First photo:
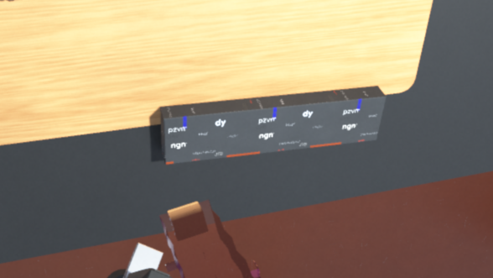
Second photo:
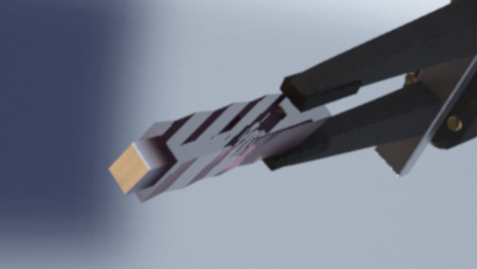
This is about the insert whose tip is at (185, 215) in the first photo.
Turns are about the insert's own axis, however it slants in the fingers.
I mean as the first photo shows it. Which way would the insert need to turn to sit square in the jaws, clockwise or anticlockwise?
clockwise

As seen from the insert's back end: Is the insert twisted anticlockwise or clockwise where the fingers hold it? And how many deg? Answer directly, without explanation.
anticlockwise, 14 degrees

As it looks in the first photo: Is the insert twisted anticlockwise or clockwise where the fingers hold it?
anticlockwise

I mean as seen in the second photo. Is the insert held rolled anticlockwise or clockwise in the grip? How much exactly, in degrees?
clockwise, 14 degrees
